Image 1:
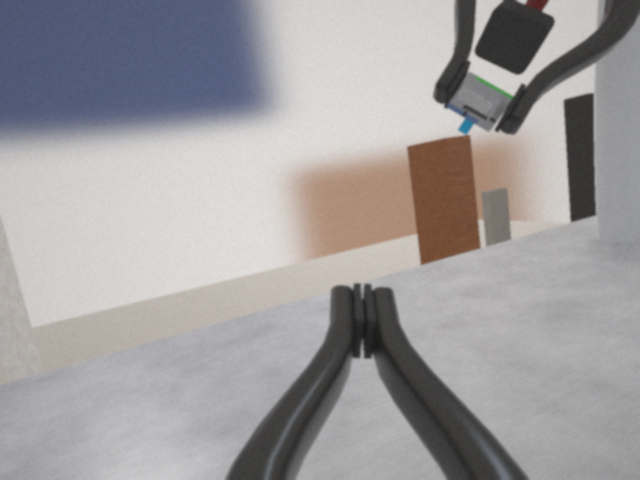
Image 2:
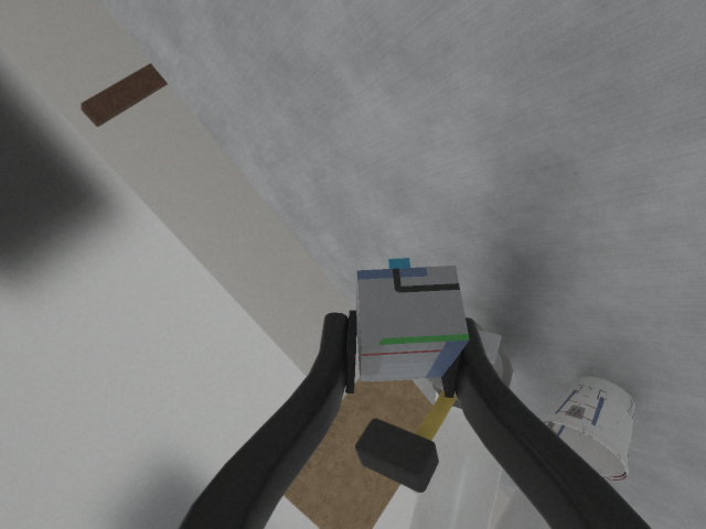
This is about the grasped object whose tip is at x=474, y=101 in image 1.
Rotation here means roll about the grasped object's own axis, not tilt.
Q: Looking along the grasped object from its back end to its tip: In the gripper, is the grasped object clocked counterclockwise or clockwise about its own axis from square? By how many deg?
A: counterclockwise, 5.6°
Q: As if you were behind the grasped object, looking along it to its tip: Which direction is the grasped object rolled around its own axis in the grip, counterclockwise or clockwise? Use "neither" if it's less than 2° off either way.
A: counterclockwise
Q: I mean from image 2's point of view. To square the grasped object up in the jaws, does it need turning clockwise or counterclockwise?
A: clockwise
